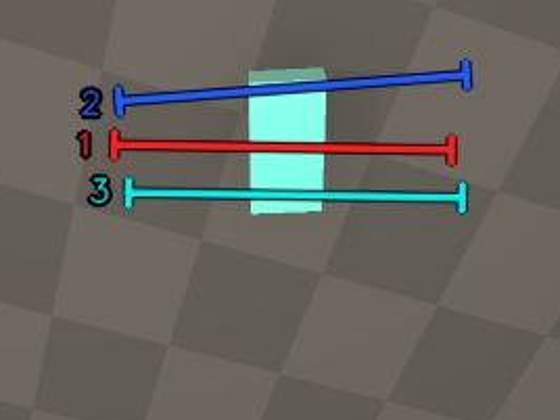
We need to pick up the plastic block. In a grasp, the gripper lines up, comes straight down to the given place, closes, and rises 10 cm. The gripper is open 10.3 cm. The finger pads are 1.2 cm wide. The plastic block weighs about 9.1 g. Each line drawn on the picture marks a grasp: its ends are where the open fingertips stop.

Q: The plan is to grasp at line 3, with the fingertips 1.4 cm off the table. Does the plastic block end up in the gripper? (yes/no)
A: no
